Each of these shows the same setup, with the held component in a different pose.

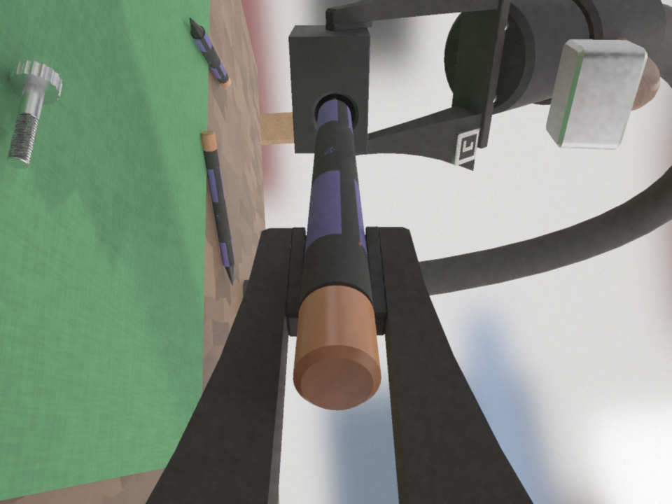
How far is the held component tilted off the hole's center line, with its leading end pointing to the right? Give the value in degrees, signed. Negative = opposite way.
-0.6

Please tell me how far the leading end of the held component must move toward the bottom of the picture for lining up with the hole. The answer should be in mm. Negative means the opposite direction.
9.1

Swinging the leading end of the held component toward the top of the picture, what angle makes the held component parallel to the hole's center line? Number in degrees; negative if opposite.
1.1

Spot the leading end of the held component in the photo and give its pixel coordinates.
(334, 99)

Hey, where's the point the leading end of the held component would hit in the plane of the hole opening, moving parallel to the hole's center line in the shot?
(334, 91)

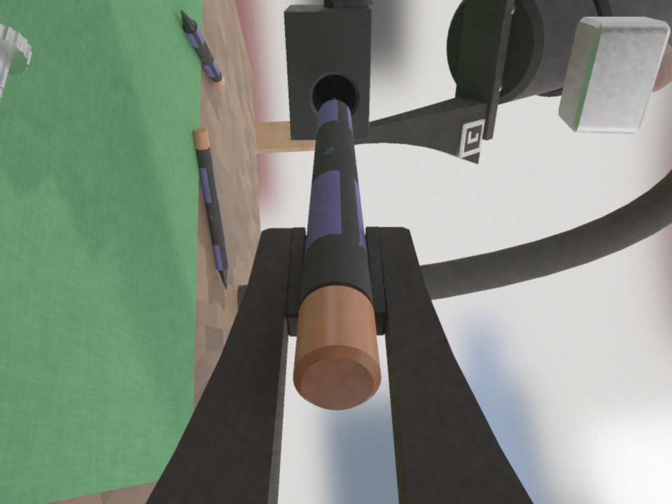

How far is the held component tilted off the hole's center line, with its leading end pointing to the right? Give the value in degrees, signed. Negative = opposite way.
0.0

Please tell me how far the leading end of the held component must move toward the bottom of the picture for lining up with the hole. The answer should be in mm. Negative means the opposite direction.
0.0

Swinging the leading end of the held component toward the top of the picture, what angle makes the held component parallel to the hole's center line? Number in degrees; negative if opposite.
0.0

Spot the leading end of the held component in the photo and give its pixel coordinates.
(334, 99)

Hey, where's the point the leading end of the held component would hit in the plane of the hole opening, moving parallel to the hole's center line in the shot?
(334, 98)

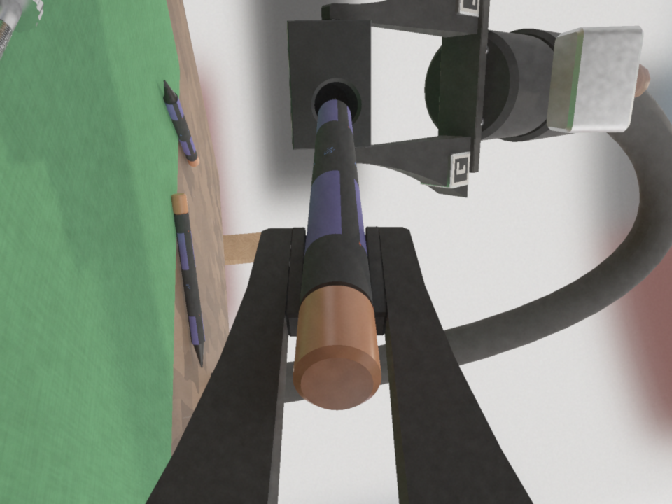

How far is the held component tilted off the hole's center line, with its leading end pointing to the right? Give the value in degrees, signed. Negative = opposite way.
5.3

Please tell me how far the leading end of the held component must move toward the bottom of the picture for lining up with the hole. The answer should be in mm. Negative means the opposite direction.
2.0

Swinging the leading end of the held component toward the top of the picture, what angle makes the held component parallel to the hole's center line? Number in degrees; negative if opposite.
-13.3

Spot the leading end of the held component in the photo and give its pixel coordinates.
(334, 99)

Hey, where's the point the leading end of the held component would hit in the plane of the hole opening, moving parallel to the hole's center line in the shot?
(333, 99)

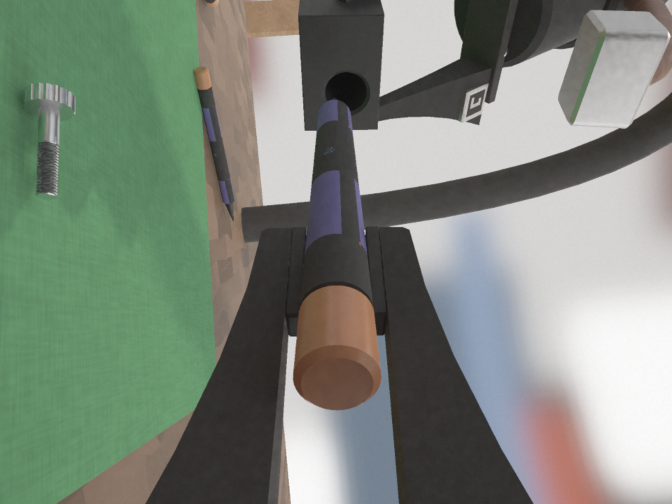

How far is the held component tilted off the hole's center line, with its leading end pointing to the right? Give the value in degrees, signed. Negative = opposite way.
0.0

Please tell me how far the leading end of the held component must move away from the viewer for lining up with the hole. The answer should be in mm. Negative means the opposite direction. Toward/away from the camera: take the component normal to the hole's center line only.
3.6

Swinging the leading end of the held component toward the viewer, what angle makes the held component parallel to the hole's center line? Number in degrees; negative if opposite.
13.1

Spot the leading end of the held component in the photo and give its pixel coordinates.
(334, 99)

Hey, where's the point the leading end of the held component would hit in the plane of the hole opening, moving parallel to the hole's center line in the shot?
(333, 85)

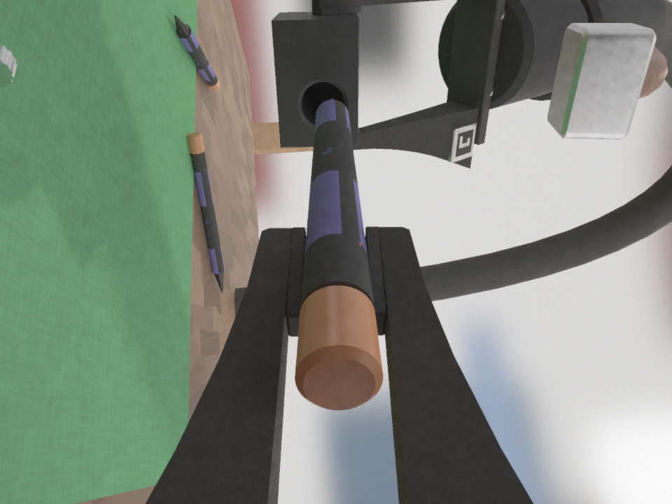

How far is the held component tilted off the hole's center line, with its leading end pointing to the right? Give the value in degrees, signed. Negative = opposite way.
-0.4

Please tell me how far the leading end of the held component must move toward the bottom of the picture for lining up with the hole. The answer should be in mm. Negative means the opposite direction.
2.5

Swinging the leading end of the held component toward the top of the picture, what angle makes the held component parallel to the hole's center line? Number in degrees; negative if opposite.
0.0

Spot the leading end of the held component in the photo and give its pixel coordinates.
(331, 99)

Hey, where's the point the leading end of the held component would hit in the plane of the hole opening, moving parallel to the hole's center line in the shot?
(331, 98)

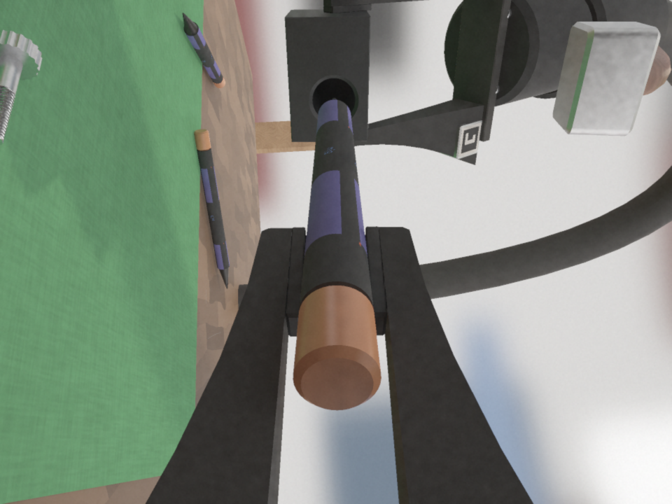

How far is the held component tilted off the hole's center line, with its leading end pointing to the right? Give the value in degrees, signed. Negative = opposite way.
0.0

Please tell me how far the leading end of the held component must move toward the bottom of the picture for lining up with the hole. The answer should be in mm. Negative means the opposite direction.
2.0

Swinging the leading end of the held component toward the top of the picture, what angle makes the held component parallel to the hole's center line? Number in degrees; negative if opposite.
0.0

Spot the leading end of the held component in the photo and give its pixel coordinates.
(334, 99)

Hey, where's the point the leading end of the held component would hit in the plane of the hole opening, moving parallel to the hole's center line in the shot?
(334, 95)

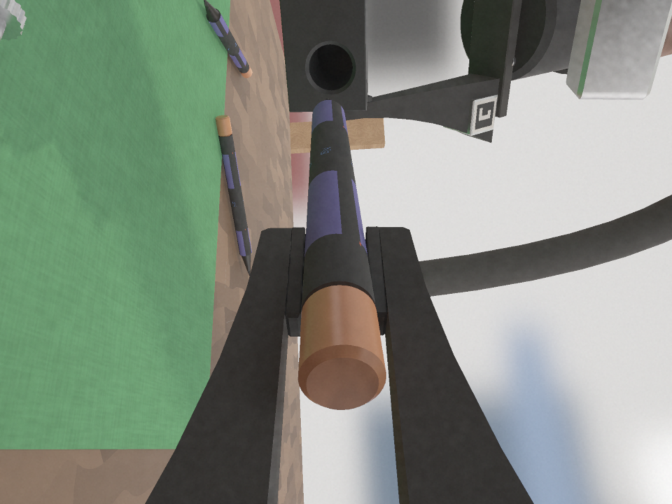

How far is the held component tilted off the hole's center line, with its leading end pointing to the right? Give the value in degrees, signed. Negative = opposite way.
-5.8

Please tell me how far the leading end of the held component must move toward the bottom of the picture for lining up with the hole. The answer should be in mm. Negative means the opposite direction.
-9.2

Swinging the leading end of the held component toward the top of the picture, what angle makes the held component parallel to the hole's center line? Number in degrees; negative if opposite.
0.0

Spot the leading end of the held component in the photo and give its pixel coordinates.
(327, 99)

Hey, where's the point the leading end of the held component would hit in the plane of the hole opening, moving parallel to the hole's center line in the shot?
(329, 94)
